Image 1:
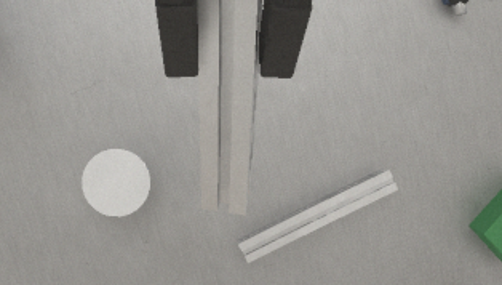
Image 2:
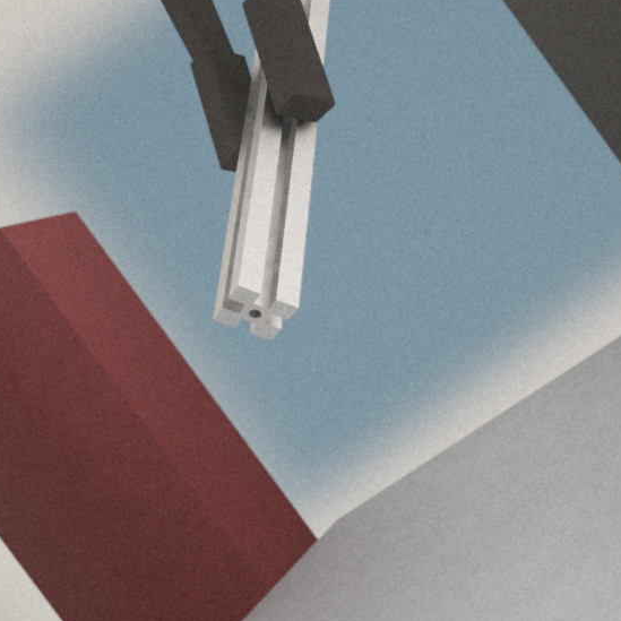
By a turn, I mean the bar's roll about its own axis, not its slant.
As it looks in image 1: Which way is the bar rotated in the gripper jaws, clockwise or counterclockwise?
Clockwise
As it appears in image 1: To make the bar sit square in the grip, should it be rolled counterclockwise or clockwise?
Counterclockwise
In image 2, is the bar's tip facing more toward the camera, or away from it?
Toward
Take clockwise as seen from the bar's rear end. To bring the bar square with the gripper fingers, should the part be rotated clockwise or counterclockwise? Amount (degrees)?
Counterclockwise, 10.7 degrees
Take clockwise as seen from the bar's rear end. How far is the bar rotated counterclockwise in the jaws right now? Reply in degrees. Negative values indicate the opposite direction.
-10.7
